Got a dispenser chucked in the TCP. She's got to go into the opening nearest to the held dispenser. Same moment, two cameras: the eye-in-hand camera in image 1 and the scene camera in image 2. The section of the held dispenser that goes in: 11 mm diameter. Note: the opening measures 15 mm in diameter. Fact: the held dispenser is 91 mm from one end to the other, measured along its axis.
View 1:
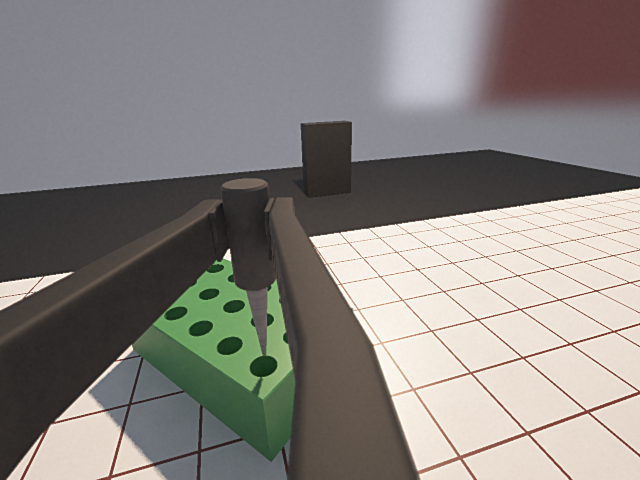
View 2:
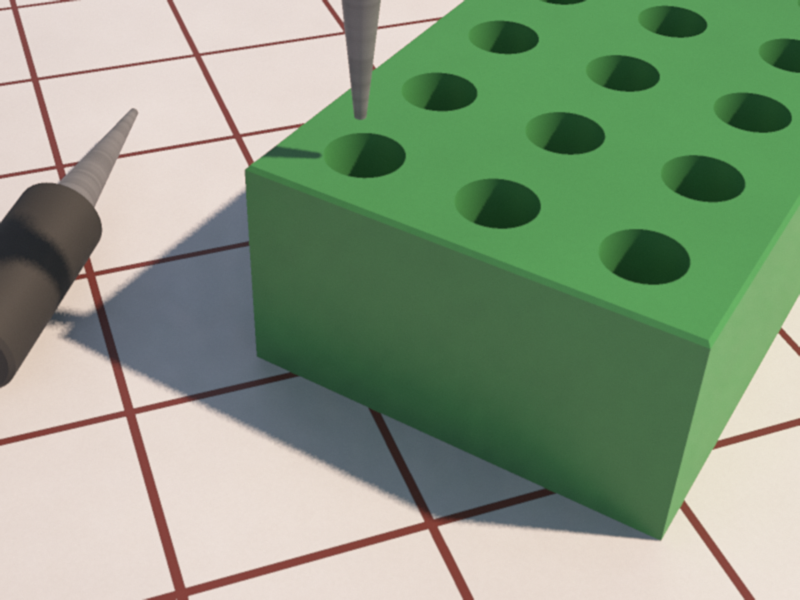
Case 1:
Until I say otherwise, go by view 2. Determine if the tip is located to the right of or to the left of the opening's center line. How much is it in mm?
1 mm left

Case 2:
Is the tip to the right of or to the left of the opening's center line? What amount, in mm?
1 mm left

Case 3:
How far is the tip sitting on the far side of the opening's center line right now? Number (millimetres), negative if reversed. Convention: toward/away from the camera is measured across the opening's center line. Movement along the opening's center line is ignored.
-2

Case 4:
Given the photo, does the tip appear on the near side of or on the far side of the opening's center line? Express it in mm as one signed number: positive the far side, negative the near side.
-2
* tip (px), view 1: (264, 354)
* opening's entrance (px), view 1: (263, 365)
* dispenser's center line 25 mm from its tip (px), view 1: (259, 315)
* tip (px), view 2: (360, 116)
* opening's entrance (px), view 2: (364, 154)
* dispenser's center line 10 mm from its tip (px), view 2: (360, 66)
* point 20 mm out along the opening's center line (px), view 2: (365, 56)
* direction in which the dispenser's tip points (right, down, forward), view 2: [-0.03, 0.76, 0.64]
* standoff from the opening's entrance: 9 mm
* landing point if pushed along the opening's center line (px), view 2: (359, 159)
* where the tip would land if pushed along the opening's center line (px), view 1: (266, 367)

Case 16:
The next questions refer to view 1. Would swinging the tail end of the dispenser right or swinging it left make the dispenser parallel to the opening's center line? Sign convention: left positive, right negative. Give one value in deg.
0
